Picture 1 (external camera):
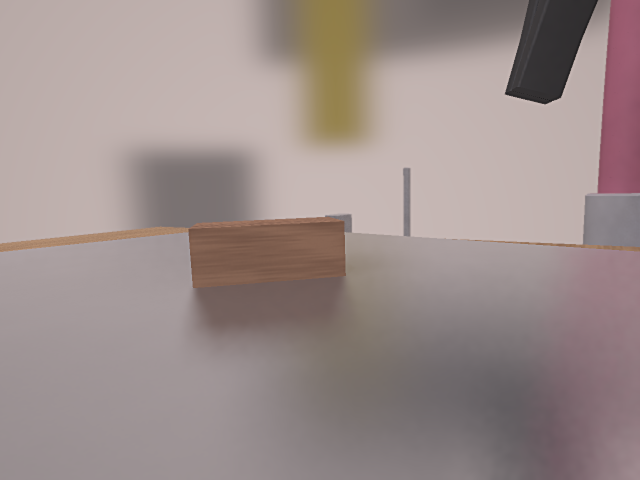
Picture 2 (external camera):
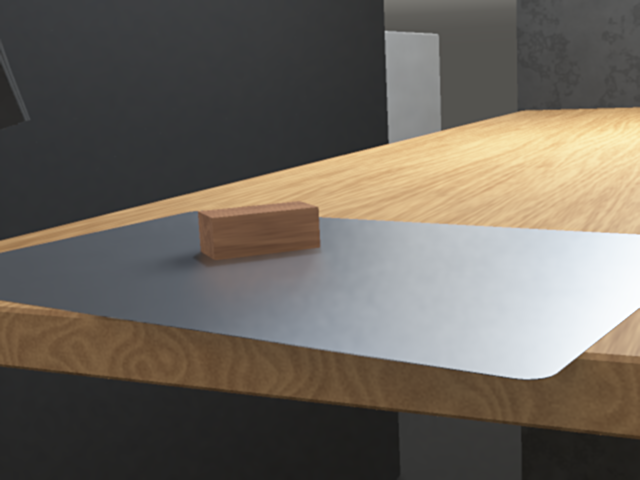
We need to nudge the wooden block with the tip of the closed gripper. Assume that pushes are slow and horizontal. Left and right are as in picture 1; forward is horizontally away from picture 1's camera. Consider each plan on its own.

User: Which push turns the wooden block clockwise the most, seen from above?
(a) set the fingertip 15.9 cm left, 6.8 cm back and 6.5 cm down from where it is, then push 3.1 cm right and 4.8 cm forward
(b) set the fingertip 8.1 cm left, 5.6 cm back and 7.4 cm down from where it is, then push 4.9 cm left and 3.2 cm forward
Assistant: (a)

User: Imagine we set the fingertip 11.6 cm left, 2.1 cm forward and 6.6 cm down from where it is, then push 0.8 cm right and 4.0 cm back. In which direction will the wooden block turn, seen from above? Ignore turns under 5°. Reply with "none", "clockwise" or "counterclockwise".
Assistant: clockwise

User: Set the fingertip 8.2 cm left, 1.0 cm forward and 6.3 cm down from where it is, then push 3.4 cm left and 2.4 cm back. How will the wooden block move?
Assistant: It slides along with almost no turn.

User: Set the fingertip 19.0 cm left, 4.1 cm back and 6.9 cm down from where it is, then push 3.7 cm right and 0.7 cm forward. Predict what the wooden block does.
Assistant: It slides along with almost no turn.

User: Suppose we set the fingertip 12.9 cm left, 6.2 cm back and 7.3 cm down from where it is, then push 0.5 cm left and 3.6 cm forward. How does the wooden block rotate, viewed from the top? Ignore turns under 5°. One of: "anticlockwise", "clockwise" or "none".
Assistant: clockwise

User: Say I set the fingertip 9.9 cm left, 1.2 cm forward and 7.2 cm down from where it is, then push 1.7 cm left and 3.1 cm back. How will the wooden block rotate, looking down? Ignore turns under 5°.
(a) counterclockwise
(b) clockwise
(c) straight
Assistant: b

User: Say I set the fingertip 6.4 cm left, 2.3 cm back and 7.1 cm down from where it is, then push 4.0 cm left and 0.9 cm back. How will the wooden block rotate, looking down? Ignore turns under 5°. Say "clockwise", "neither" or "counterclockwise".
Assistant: clockwise

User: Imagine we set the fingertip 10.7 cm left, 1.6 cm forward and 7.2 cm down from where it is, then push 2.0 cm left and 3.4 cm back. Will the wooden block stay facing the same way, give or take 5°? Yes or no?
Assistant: No

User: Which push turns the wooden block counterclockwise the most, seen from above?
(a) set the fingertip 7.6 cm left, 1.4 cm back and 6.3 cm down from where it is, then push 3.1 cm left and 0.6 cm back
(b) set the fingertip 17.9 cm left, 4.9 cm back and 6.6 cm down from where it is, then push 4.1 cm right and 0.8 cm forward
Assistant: (b)
